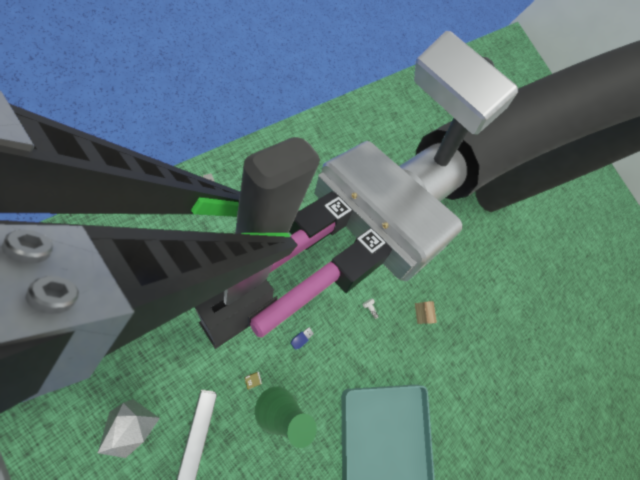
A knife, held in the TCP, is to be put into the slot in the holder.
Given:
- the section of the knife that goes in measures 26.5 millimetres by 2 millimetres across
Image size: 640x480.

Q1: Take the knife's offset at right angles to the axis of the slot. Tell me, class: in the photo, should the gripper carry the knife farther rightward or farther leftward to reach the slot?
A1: It should carry it farther leftward.
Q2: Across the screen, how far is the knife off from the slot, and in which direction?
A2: 5.8 mm to the right
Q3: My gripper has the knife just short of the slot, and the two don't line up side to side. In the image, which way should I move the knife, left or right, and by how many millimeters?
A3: Left, 5.8 mm
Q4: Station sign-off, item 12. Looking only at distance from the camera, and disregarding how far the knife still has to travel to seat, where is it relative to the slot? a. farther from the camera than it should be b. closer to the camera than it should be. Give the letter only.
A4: b
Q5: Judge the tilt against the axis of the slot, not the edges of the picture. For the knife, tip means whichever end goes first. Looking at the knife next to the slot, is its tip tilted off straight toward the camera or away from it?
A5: Its tip is tilted off away from the camera.
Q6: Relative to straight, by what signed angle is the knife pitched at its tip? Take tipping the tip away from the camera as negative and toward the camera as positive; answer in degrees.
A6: -7°
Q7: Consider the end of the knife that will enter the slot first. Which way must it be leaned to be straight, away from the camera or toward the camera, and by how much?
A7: Toward the camera, 7°
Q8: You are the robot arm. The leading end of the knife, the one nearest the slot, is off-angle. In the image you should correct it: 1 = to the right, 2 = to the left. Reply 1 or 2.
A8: 1
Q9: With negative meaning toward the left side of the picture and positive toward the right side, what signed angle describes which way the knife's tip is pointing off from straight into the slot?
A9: -5°
